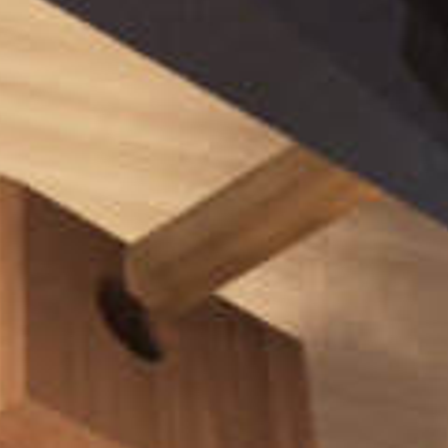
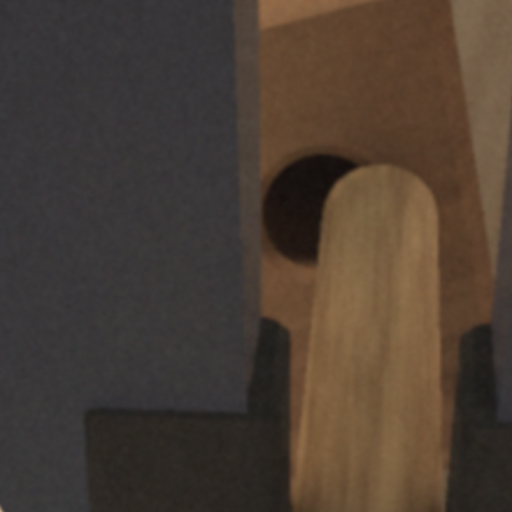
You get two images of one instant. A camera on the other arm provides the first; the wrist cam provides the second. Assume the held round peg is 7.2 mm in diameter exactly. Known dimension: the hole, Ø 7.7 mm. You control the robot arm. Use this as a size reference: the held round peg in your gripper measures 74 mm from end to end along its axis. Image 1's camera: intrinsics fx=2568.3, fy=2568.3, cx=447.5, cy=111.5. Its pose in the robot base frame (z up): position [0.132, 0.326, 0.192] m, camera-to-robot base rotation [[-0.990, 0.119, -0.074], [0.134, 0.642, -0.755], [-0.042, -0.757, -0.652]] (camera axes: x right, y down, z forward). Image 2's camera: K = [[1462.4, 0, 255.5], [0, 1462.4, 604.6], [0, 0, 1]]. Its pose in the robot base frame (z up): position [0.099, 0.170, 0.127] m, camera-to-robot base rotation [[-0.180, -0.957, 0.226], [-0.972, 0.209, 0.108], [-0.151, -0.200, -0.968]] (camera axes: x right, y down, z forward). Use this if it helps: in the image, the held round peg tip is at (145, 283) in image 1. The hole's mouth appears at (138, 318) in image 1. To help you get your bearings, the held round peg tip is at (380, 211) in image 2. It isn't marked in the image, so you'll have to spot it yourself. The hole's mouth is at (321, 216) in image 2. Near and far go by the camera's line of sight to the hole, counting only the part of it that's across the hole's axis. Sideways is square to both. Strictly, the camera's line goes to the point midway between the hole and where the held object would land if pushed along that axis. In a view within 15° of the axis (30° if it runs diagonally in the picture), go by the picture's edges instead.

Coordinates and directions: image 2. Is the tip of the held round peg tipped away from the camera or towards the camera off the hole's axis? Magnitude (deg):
5 degrees towards
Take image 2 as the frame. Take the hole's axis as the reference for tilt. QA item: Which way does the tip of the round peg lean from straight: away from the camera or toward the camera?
The tip leans 5° toward the camera.
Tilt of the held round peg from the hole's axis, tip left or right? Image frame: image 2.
right
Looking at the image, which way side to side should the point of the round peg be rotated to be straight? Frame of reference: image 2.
Left
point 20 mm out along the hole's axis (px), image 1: (297, 176)
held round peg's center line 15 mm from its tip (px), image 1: (276, 205)
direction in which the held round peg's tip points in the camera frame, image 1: [-0.77, 0.46, 0.44]
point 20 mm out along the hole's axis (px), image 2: (346, 343)
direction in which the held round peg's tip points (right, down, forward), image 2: [0.08, -0.66, 0.75]
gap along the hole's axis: 1 mm
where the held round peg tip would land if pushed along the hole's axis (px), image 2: (379, 207)
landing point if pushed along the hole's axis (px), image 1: (139, 289)
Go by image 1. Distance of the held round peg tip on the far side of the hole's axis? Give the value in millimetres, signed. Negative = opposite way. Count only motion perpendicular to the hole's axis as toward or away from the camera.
3
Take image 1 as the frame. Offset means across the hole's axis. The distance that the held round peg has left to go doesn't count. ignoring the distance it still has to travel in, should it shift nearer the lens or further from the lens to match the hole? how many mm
nearer the lens, 3 mm
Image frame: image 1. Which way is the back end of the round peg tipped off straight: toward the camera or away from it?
The back end is tipped toward the camera.
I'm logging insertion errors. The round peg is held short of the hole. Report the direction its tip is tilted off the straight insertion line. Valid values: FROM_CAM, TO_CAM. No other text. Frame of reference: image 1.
FROM_CAM
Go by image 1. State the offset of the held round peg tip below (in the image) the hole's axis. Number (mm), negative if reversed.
-2
